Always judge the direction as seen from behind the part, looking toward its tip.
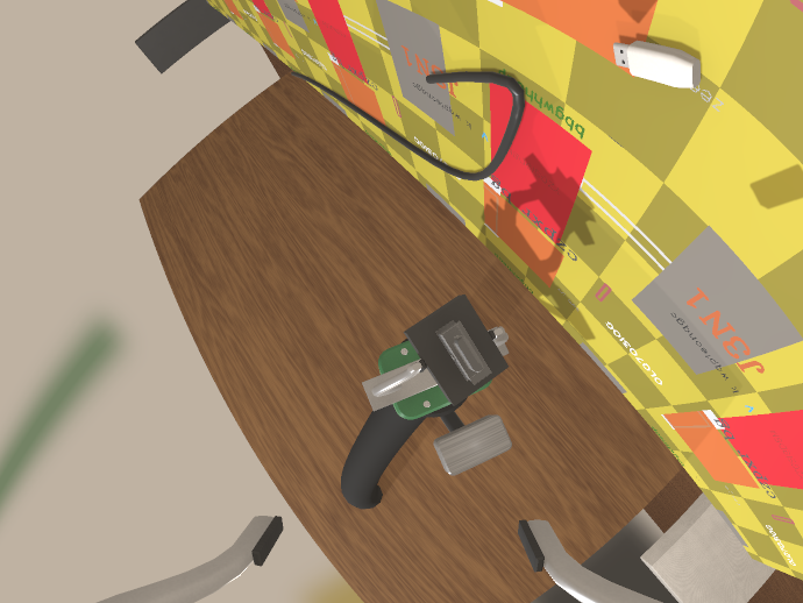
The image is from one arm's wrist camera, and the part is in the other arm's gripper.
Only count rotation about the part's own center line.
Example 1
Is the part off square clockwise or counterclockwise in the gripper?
clockwise
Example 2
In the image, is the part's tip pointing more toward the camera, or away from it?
toward
